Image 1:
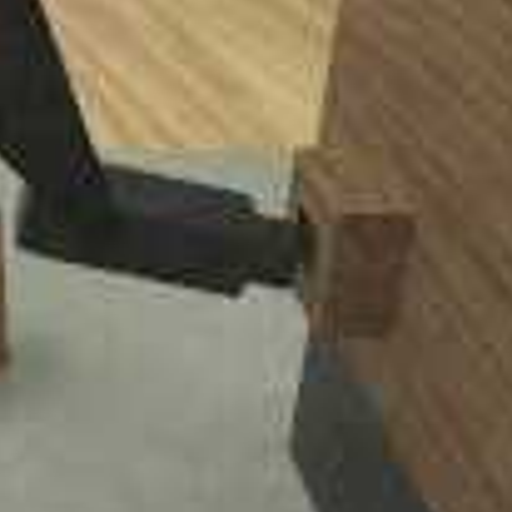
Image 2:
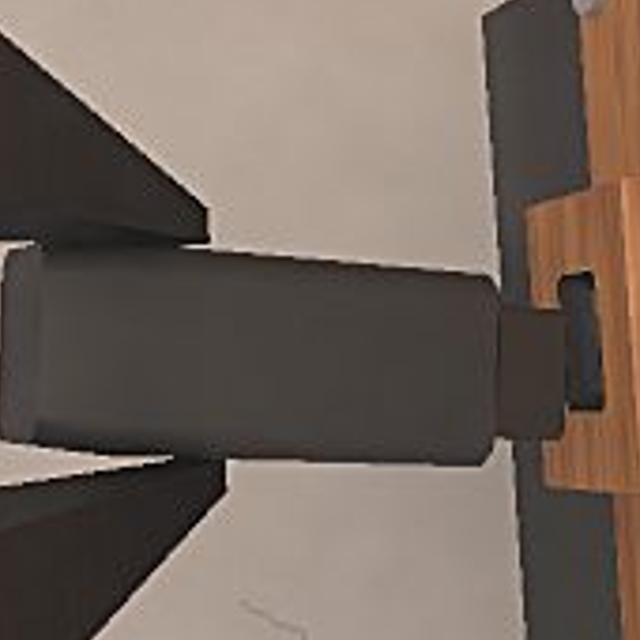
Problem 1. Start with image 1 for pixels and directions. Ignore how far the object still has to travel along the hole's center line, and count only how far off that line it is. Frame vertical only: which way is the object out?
Toward the bottom

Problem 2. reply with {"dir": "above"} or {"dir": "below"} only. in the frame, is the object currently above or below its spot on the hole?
{"dir": "below"}

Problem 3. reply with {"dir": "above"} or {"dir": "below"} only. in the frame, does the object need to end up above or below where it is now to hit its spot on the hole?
{"dir": "above"}

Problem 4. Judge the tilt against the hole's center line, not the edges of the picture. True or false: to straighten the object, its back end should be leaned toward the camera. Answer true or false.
true

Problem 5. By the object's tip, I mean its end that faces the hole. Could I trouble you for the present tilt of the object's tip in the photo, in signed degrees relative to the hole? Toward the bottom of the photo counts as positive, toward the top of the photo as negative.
+11°

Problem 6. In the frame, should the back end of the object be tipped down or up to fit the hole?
down

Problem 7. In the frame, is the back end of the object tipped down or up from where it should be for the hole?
up

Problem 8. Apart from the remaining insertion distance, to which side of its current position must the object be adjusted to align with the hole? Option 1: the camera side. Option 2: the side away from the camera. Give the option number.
2

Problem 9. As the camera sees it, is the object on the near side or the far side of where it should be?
the near side

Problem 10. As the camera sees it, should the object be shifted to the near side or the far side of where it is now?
the far side
